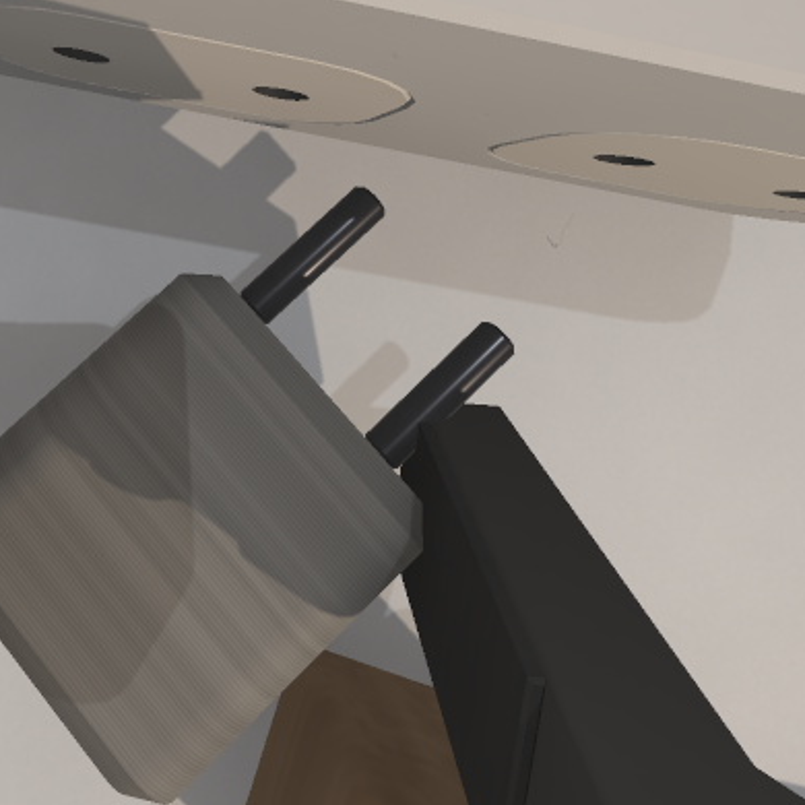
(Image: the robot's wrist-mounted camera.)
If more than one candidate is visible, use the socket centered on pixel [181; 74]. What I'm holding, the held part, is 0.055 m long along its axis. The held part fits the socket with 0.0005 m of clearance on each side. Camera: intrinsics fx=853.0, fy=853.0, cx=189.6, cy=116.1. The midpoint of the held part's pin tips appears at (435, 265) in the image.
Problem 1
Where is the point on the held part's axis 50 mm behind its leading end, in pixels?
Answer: (74, 607)
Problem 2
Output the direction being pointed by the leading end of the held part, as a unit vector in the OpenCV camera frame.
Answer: [0.75, -0.65, 0.12]
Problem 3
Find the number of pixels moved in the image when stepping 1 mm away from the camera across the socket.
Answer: 2.7
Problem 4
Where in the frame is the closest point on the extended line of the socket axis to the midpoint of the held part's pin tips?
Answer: (156, 212)
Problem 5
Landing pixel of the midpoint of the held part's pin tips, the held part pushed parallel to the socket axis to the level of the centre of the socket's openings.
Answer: (452, 144)
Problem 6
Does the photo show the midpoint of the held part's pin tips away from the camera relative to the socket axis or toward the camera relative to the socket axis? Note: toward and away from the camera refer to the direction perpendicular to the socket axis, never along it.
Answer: Away
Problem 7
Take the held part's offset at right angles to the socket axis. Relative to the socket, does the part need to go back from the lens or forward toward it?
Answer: Forward toward the lens, 16.9 mm.
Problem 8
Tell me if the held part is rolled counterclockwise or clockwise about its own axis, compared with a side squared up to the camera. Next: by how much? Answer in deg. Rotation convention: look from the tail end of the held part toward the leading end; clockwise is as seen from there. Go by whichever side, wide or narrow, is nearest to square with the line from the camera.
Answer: Clockwise, 9 degrees
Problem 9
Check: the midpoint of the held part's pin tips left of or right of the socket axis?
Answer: Right
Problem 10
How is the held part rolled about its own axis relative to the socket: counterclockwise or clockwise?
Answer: Counterclockwise
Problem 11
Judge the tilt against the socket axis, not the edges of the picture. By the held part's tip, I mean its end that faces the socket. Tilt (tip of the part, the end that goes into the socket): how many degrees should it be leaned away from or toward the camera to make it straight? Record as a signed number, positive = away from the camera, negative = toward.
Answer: -8°
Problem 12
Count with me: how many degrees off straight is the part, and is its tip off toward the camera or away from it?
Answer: 8 degrees, away from the camera.
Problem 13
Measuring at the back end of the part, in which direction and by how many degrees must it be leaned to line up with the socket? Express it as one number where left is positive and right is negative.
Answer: -38°
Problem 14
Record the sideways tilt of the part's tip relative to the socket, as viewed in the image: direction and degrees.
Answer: Right, 38°
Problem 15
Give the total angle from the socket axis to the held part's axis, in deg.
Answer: 38 degrees
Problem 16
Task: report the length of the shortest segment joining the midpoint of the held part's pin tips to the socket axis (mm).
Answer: 32.3 mm
